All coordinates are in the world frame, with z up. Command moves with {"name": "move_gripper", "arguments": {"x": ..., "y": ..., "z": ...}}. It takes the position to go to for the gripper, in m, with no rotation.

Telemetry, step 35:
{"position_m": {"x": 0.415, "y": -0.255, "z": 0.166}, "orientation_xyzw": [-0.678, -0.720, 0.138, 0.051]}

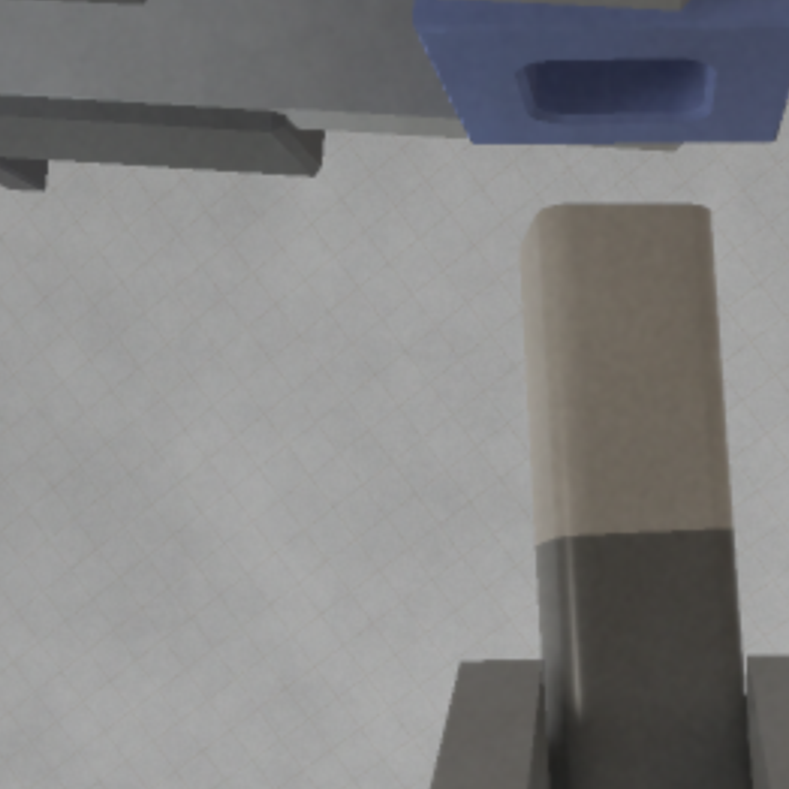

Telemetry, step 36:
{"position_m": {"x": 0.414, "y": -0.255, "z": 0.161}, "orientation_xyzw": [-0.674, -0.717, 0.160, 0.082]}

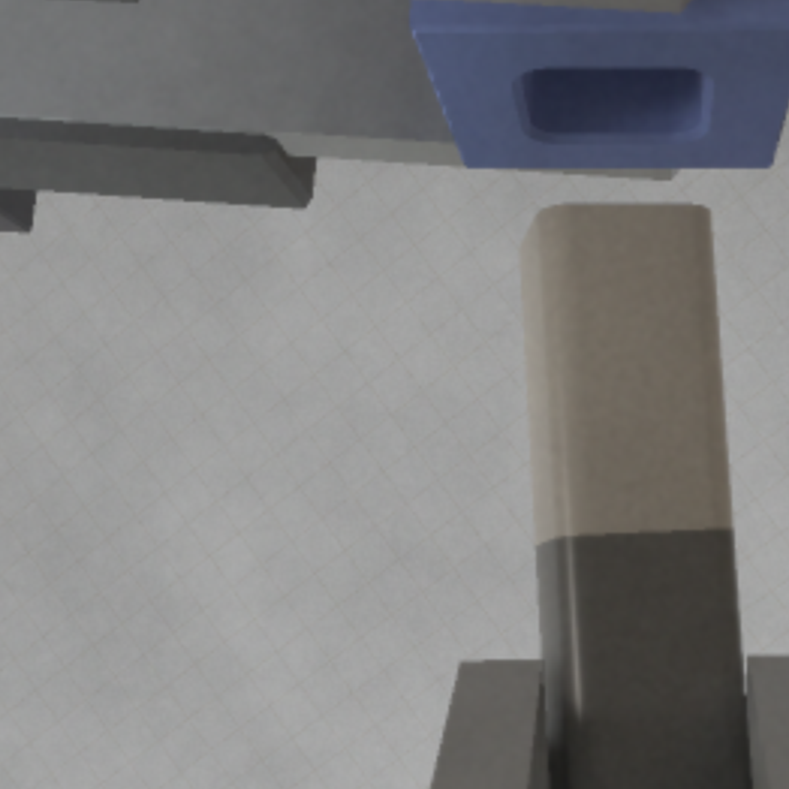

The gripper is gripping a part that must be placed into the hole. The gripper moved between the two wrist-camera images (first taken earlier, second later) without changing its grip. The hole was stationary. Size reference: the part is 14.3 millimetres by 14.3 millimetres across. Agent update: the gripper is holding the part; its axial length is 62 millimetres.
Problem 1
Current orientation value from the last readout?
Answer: [-0.674, -0.717, 0.160, 0.082]

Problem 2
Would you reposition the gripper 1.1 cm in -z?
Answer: {"name": "move_gripper", "arguments": {"x": 0.414, "y": -0.255, "z": 0.150}}

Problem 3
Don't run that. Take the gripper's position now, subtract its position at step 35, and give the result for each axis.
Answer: {"x": -0.001, "y": 0.000, "z": -0.005}
